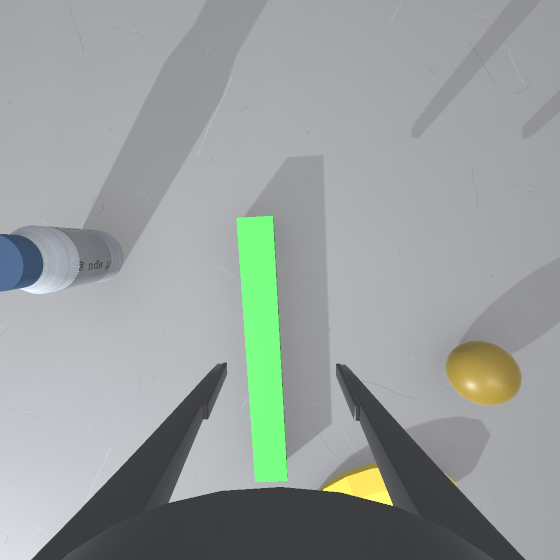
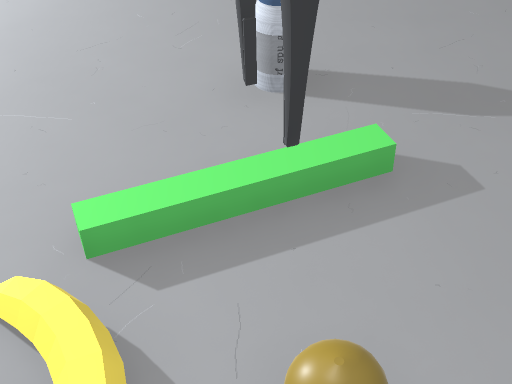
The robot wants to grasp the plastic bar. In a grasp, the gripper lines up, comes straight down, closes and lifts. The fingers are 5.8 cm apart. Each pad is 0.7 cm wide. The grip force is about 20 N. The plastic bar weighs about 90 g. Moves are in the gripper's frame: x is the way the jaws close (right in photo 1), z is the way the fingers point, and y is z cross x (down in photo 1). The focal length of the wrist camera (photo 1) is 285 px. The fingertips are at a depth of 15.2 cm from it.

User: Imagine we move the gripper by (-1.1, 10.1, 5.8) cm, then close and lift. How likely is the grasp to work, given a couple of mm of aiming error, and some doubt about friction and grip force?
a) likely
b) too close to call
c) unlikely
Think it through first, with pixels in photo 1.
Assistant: Open fingertips: (230, 459) and (304, 460)
Their height above the table: 1.0 cm
Way in: clear.
The fingers overlap it by 1.1 cm from their tips.
Width at the pads: 2.3 cm
Once gripped, the pads press on it head-on.
Weight: about 90 g
Center of mass: (264, 351), 8.9 cm horizontally from the middle of where it's gripped
The pads can hold that.
Answer: a
